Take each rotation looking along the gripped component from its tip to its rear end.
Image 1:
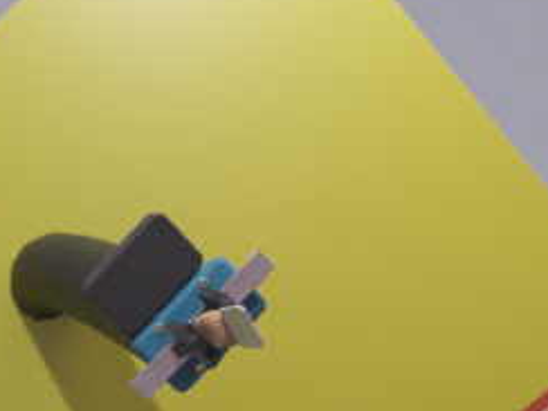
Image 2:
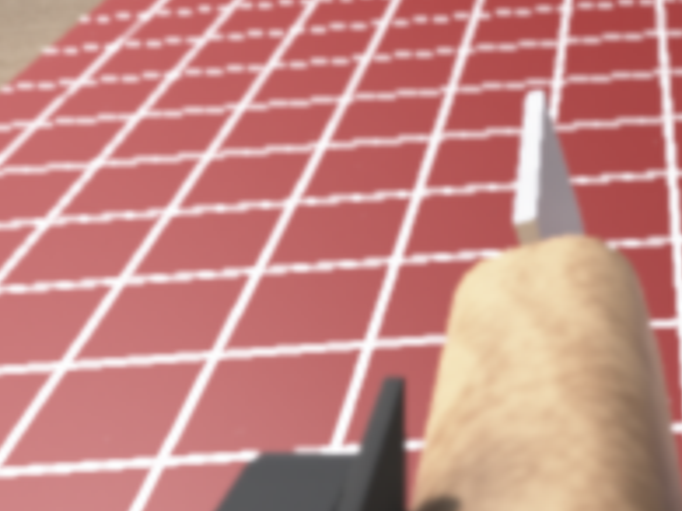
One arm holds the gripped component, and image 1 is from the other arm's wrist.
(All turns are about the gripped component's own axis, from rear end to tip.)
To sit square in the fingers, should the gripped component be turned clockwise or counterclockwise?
counterclockwise
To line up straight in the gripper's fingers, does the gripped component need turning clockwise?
no
